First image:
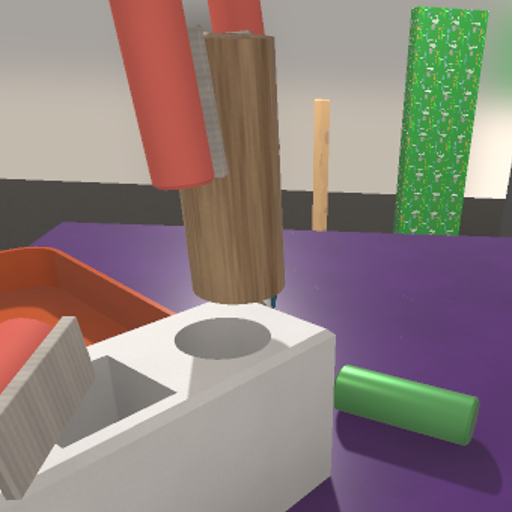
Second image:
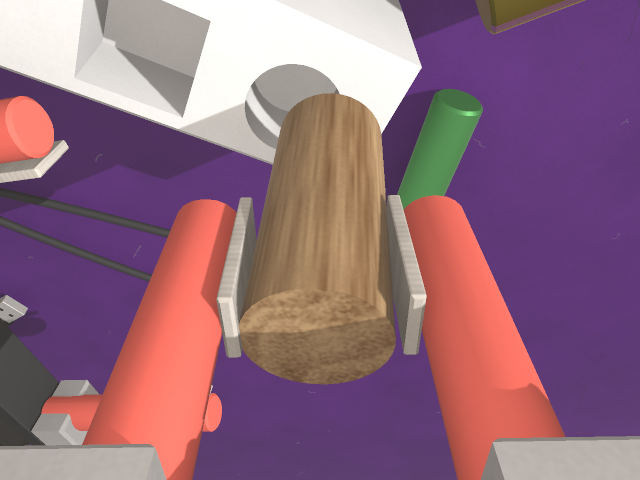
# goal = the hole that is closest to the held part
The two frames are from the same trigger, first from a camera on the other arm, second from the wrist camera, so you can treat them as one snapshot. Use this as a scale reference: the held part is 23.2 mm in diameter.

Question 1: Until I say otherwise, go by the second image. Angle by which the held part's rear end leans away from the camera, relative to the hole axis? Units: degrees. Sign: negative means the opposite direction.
-0.6
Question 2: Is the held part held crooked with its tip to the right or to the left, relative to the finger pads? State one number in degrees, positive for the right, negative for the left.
3.6
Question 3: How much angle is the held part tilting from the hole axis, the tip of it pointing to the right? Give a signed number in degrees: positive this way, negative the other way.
3.3
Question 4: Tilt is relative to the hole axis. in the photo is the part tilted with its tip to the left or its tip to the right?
right
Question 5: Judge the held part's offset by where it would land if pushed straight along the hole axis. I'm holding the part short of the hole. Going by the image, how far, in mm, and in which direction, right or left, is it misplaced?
9 mm, right
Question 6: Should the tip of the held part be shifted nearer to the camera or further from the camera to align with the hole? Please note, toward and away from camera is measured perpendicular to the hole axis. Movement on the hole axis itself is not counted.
Nearer
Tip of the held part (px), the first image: (239, 284)
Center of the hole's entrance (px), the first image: (223, 337)
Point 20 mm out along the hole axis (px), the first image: (218, 260)
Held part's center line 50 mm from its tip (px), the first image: (220, 65)
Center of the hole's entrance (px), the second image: (294, 111)
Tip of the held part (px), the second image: (330, 140)
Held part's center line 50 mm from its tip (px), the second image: (318, 312)
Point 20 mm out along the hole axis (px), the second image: (290, 158)
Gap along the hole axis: 11 mm
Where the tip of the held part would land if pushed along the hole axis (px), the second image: (329, 116)
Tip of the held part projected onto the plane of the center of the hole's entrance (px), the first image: (241, 323)
